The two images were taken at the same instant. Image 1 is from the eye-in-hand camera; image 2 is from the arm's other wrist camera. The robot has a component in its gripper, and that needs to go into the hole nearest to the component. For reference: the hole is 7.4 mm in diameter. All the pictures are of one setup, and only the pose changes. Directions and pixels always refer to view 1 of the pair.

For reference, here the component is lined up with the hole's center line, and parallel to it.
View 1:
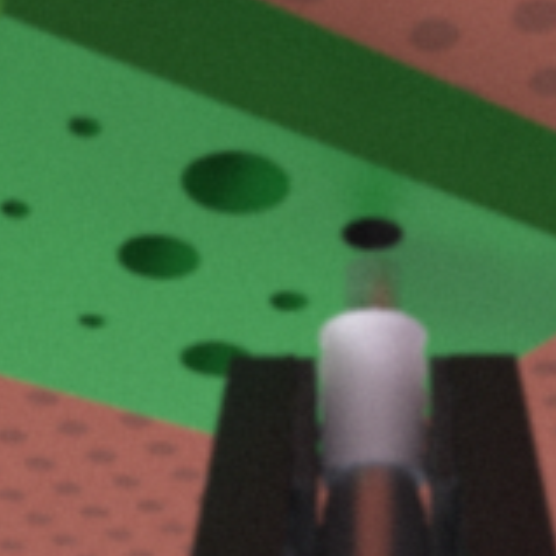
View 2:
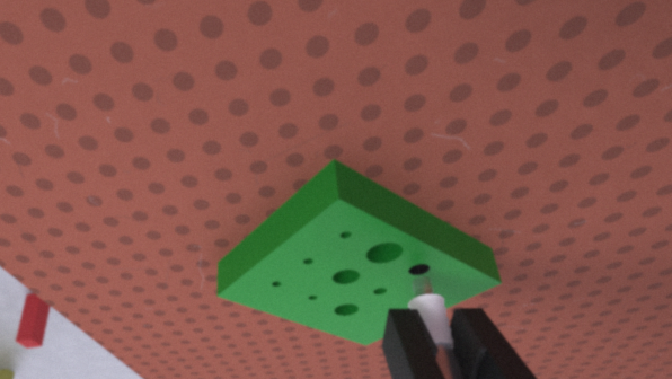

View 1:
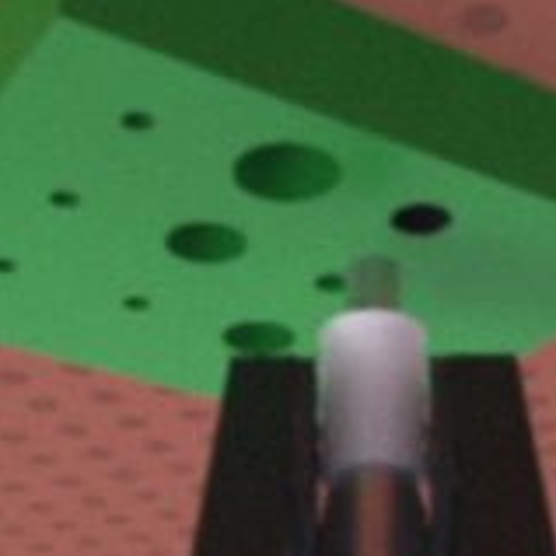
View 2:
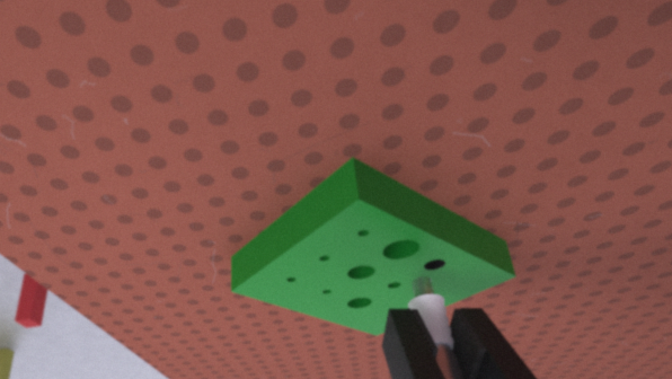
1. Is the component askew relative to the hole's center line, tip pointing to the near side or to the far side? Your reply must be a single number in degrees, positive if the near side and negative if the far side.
-3
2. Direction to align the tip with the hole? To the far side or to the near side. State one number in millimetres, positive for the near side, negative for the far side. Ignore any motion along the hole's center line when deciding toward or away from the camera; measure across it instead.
0.1
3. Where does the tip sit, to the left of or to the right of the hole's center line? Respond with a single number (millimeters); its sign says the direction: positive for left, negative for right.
5.9

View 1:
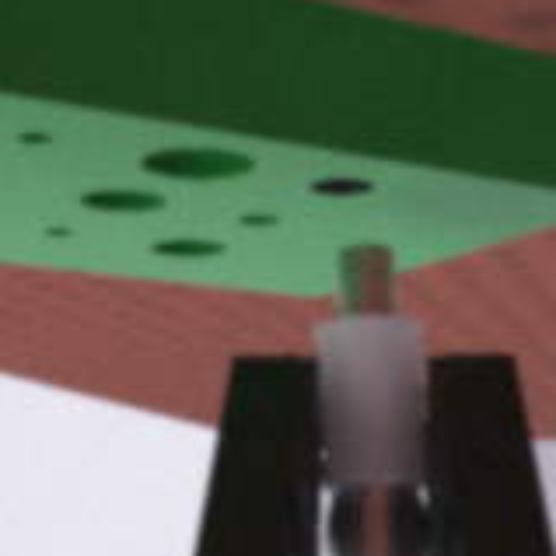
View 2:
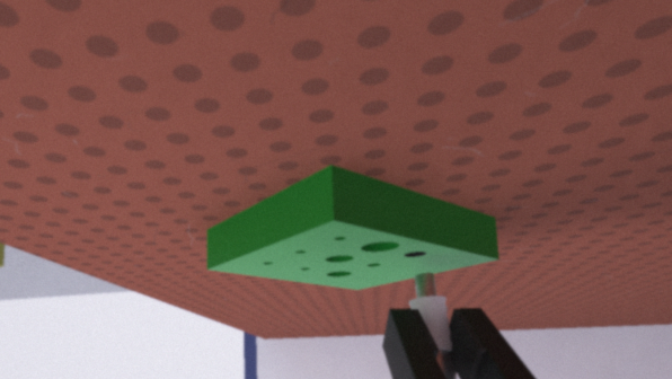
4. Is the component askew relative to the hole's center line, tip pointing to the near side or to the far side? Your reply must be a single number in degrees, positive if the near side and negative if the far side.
-4
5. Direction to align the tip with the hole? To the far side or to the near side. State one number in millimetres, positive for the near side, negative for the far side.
-0.3
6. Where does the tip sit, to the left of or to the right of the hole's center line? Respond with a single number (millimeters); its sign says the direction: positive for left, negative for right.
-2.6

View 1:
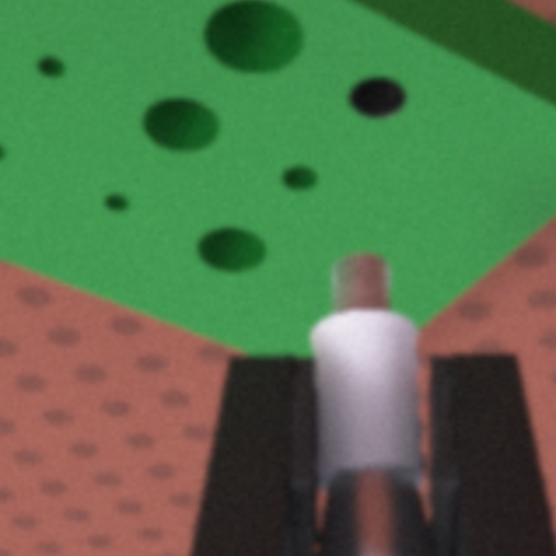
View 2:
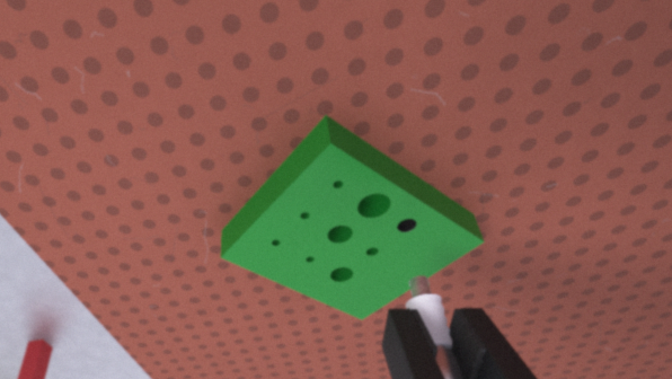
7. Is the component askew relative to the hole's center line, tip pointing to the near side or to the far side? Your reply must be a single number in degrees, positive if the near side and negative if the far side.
9
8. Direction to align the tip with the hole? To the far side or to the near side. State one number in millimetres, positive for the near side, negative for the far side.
-2.4
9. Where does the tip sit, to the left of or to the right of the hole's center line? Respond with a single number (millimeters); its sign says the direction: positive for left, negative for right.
2.2

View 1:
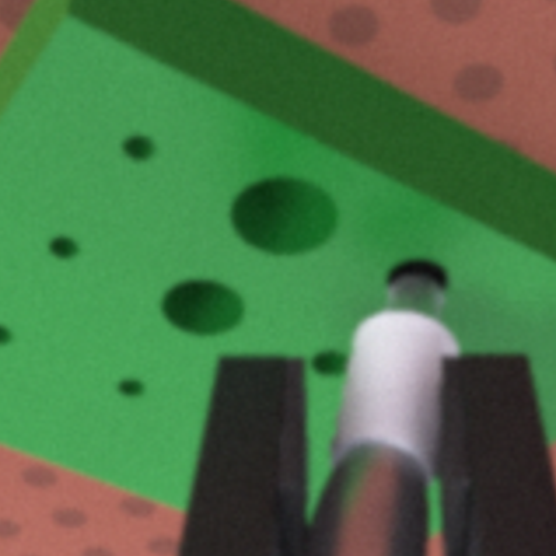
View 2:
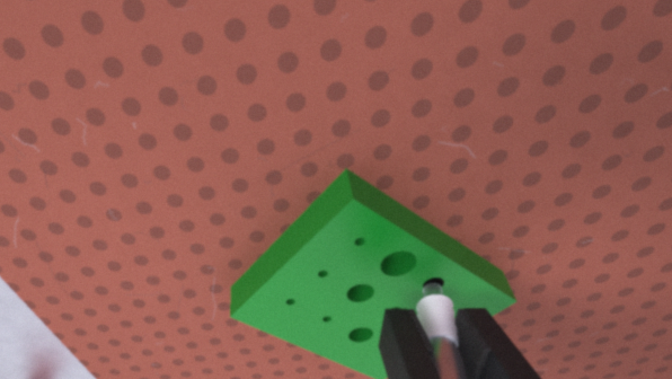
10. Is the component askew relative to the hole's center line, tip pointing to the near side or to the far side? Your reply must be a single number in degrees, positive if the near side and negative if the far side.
-3
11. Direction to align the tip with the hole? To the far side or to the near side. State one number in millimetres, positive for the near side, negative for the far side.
1.8
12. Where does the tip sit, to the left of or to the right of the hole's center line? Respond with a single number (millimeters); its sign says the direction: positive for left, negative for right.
0.1

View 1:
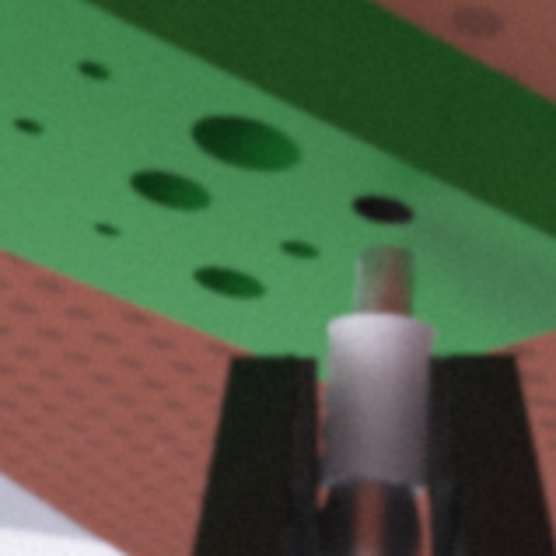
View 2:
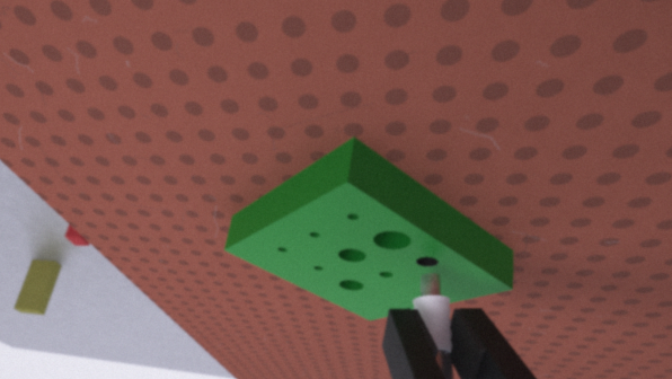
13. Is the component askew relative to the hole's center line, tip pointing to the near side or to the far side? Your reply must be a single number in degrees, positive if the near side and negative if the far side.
4
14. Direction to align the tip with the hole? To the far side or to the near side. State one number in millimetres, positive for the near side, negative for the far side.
-0.1
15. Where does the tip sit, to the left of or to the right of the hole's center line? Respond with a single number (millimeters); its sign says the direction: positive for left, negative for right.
-1.5
